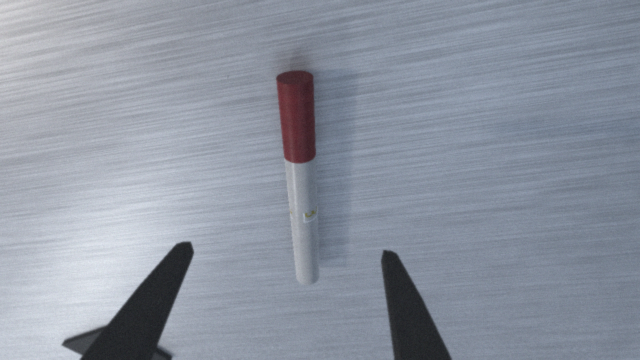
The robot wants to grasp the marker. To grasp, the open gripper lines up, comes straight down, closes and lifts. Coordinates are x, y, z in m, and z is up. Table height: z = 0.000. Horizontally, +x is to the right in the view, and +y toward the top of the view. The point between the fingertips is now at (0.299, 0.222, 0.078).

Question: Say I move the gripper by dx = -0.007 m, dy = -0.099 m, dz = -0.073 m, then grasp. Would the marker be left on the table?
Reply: No

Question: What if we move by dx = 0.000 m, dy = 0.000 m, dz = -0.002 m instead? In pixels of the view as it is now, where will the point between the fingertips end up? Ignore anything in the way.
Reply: (288, 245)

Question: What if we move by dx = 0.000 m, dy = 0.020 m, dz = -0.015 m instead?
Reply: (288, 176)
